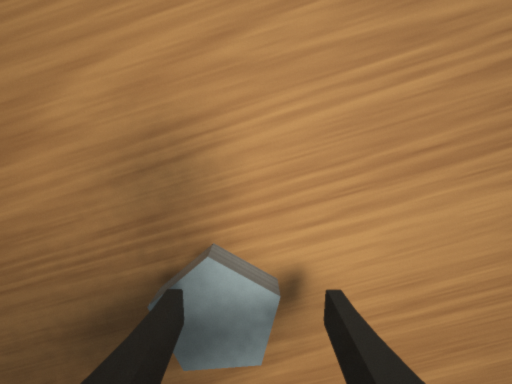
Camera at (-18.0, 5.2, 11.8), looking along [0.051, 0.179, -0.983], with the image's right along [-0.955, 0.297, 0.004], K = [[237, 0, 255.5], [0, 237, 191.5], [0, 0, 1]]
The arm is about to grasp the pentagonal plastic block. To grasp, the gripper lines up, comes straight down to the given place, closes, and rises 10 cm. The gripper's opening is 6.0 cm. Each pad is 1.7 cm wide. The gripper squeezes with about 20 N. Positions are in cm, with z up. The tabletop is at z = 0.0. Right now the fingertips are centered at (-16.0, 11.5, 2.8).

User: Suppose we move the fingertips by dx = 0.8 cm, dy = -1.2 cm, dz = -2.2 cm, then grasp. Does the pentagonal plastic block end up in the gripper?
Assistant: No

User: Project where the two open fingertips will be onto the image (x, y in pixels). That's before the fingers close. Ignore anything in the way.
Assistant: (173, 261) and (291, 262)

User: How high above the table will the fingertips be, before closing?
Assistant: 0.6 cm
